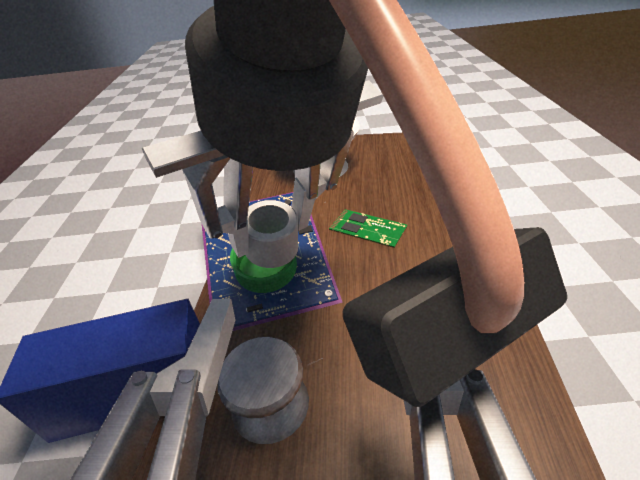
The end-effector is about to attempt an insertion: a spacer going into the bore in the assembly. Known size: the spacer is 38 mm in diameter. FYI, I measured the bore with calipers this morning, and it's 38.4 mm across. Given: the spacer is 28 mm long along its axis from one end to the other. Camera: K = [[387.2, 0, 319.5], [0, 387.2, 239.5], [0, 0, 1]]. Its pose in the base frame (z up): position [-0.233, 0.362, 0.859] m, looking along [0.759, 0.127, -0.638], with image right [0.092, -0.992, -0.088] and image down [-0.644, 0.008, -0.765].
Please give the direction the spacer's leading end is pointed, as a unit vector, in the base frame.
[0.14, 0.13, -0.98]

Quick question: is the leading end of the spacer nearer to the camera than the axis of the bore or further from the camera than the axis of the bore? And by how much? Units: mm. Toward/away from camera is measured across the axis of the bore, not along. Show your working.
Leading end at (271, 246), bore at (262, 253)
Gap along the axis ≈ 2.7 mm
Pushed straight in, it lands at (272, 249)
Its miss has a component of 1.9 px further from the camera
Scale that way ≈ 1.09 px/mm
Offset = 1.9 / 1.09 = 1.7 mm
=> Further, 1.7 mm

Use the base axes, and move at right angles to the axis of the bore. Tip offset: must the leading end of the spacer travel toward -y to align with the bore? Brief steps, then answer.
Move to the right ≈ -7.1 mm, along [0.34, -0.94, 0.00]
Move further from the camera ≈ -1.8 mm, along [0.92, 0.33, 0.19]
y: -7.1 × -0.94 + -1.8 × 0.33 = 6.1 mm
=> No

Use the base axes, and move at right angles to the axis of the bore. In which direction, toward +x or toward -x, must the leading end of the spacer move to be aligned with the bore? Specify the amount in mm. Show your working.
Move to the right ≈ -7.1 mm, along [0.34, -0.94, 0.00]
Move further from the camera ≈ -1.8 mm, along [0.92, 0.33, 0.19]
x: -7.1 × 0.34 + -1.8 × 0.92 = -4.1 mm
=> -x, 4.1 mm

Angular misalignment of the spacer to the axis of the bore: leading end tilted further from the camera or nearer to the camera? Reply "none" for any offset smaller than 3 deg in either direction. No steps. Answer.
none

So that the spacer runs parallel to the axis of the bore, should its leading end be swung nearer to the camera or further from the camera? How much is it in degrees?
Further, 1 deg

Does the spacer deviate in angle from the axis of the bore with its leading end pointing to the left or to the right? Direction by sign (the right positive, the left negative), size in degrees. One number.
-4

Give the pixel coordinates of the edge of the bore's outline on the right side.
(288, 247)

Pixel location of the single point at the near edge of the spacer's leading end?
(276, 267)

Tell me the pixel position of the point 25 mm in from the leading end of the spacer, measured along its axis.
(269, 222)

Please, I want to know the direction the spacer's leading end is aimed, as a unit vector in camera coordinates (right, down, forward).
[-0.03, 0.67, 0.75]
